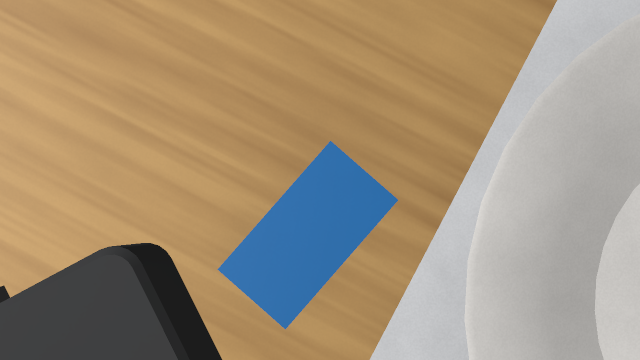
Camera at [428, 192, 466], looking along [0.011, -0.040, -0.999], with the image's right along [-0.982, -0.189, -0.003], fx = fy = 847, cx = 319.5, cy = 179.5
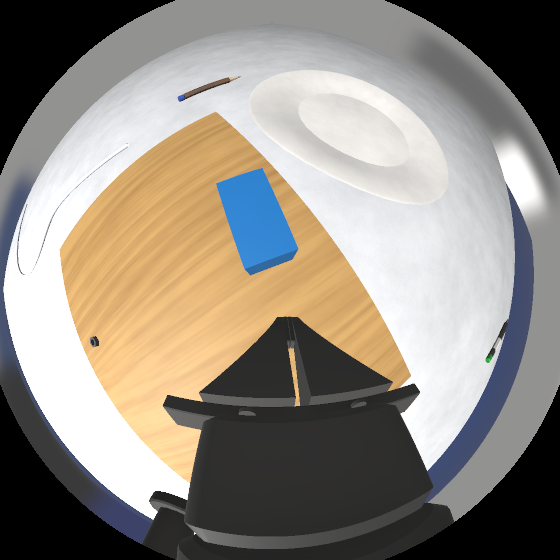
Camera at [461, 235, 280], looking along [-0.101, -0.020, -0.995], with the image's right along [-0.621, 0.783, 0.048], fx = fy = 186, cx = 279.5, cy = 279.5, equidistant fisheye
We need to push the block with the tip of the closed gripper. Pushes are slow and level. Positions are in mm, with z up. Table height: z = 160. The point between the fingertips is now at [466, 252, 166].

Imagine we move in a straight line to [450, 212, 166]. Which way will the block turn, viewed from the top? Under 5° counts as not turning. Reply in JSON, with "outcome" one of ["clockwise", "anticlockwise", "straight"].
{"outcome": "clockwise"}

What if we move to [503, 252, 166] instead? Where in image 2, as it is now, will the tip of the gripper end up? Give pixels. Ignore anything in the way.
[250, 364]
